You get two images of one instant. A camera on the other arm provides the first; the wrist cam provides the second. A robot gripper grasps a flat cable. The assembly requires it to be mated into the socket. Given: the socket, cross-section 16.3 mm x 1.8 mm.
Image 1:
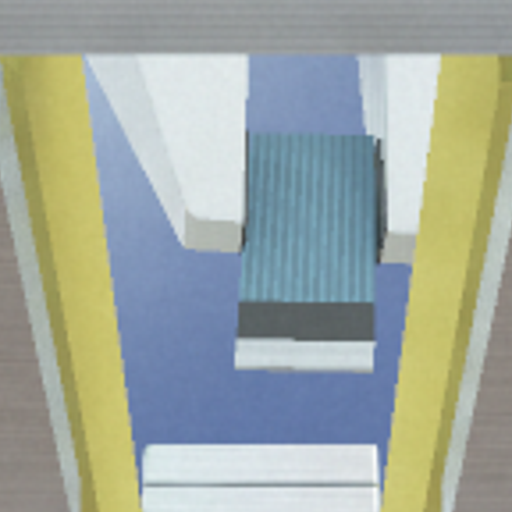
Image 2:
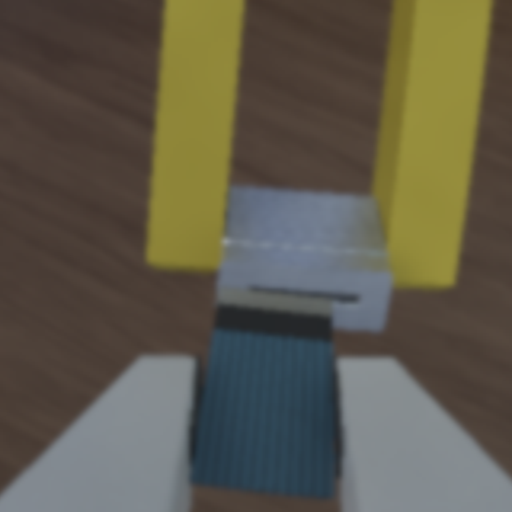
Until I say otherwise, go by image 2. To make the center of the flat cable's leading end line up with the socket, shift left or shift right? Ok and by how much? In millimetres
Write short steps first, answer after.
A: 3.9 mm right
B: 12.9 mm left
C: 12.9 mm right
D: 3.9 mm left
Tip at (275, 295), socket at (303, 296)
Gap along the axis ≈ 9.9 mm
Pushed straight in, it lands at (275, 257)
Its miss has a component of 26.8 px left
Scale that way ≈ 6.96 px/mm
Offset = 26.8 / 6.96 = 3.9 mm
So: A

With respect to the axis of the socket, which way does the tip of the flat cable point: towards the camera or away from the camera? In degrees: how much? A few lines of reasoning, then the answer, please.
If it were straight, the flat cable would be seen about 33° from end-on
It's seen about 33° from end-on
Its tail end leans 33 - 33 = 0°
So: 0°

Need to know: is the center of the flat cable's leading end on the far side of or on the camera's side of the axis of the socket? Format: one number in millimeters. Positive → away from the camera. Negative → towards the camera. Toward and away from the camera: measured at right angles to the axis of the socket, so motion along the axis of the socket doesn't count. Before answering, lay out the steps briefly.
Image 2: tip at (275, 295), socket at (303, 296)
Image 1: tip at (304, 369), socket at (261, 476)
Let g be the gap along the axis, d the offset away from image 2's camera, and s the offset to the right in image 2
s ≈ -3.9 mm
In image 2 it looks -0.4 mm out along the axis: 0.55 g + 0.84 d + 0.02 s = -0.4
In image 1 it looks 11.7 mm out along the axis: 0.77 g - 0.63 d + 0.08 s = 11.7
Solving: g = 10.0 mm, d = -6.9 mm
So: -6.9
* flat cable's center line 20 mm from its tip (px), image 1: (309, 242)
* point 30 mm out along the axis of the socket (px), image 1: (261, 281)
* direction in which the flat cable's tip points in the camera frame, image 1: [-0.04, 0.81, -0.58]
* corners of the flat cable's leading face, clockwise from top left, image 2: (219, 286), (332, 299), (331, 303), (219, 290)
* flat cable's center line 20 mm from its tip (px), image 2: (269, 384)
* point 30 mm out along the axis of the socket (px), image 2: (309, 428)
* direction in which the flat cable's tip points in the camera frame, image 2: [0.06, -0.29, 0.96]
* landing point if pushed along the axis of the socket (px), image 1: (305, 438)
